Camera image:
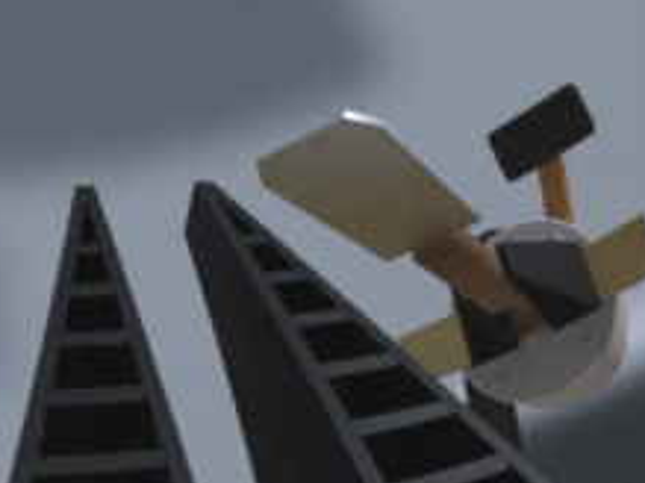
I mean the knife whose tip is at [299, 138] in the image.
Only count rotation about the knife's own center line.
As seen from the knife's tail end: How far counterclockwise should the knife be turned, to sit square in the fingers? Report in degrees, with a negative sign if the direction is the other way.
-4
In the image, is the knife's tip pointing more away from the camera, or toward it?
Toward
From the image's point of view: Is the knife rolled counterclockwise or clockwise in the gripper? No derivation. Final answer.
Clockwise
